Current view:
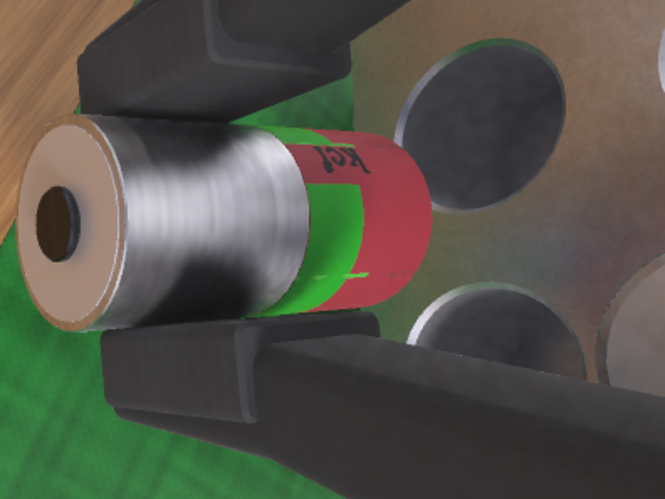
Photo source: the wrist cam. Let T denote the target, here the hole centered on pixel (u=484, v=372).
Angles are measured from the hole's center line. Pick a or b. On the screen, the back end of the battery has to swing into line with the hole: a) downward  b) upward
b

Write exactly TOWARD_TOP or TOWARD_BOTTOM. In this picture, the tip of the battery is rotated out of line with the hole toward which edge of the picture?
TOWARD_TOP

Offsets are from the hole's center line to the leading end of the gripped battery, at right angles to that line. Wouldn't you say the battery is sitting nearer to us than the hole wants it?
No

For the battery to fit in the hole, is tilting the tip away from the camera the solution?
No

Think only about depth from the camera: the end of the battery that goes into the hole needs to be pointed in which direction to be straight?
Toward the camera

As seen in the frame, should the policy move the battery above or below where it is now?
Below
